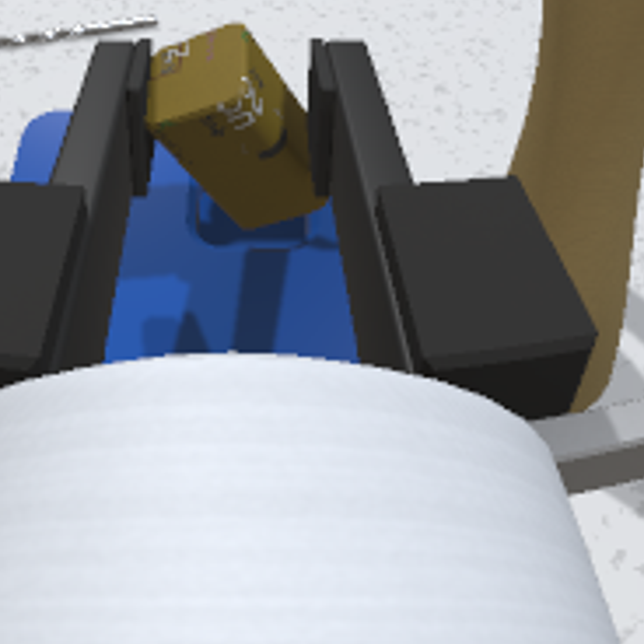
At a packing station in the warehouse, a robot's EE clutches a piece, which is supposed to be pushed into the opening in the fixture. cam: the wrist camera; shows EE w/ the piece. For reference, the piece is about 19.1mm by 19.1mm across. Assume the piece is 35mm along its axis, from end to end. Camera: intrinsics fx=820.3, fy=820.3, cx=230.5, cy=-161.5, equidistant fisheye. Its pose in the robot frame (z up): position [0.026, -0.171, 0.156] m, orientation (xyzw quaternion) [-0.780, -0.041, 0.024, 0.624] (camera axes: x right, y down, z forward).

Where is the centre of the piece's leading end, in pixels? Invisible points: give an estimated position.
[282, 181]

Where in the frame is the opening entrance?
[253, 195]

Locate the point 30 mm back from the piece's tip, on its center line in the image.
[208, 91]

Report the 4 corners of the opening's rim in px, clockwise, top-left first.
[199, 149], [307, 151], [311, 243], [193, 241]

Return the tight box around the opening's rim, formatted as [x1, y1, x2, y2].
[193, 149, 311, 243]

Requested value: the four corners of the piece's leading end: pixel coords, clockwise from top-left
[241, 158], [322, 133], [328, 206], [241, 230]

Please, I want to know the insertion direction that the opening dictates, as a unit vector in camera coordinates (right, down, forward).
[0.00, 0.84, 0.54]

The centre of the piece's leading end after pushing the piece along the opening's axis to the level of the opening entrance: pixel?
[280, 209]

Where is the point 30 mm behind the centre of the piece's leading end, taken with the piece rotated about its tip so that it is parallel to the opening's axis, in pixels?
[291, 83]

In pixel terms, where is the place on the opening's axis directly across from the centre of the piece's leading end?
[254, 166]

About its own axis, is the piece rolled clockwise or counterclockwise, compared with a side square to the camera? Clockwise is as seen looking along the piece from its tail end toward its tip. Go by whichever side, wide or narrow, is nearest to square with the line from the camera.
Clockwise

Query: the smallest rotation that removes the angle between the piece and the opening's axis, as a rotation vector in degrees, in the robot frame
[0, 26, 9]

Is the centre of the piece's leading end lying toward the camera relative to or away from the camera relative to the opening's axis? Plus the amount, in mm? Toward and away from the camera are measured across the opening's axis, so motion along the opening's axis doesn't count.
Toward, 3 mm

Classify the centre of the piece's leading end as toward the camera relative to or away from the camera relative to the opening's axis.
Toward

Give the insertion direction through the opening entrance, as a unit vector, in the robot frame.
[-0.02, 0.34, -0.94]

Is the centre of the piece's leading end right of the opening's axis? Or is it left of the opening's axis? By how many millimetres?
Right, 6 mm

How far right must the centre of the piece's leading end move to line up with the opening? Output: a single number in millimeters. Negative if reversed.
-6

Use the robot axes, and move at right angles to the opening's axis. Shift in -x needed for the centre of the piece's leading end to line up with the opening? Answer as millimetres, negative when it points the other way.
6

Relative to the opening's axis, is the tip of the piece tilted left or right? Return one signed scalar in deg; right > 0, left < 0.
27.7

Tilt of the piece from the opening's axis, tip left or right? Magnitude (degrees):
Right, 27.7°
